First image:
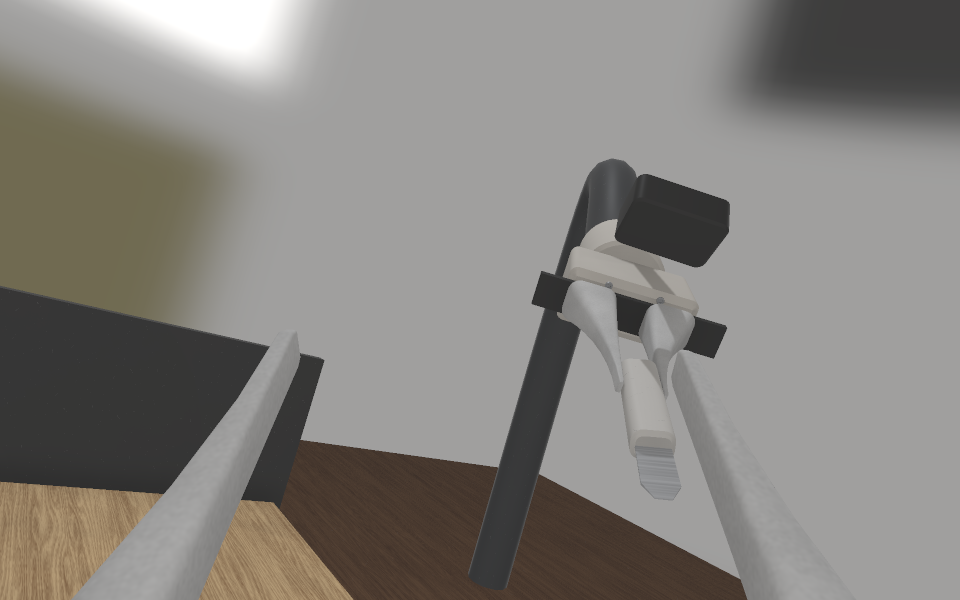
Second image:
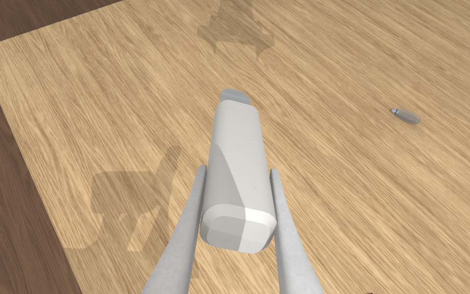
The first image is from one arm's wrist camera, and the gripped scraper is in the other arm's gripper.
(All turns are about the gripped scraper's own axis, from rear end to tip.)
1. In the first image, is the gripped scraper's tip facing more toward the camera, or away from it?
toward
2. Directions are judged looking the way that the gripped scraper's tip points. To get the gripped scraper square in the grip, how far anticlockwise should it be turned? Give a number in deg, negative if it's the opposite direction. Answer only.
13.4
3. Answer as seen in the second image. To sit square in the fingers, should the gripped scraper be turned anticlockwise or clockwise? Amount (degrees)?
13.4 degrees anticlockwise
